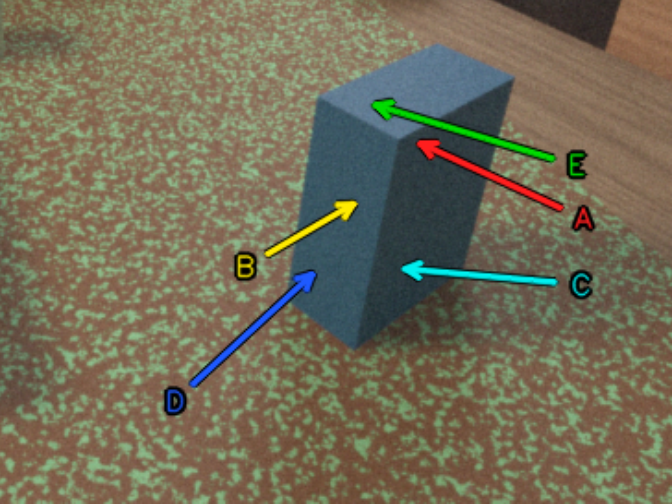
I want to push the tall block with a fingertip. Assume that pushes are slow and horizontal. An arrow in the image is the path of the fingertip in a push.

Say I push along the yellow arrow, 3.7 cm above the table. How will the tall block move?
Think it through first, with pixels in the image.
The push goes from (267, 253) to (353, 203).
In the image, it goes mostly right.
The center of mass is at (397, 191). Projected to the push's height, it's at (400, 176).
The push's line passes through the center of mass.
Pushing right, through the center of mass, slides it with almost no turn.
Answer: It slides along with almost no turn.
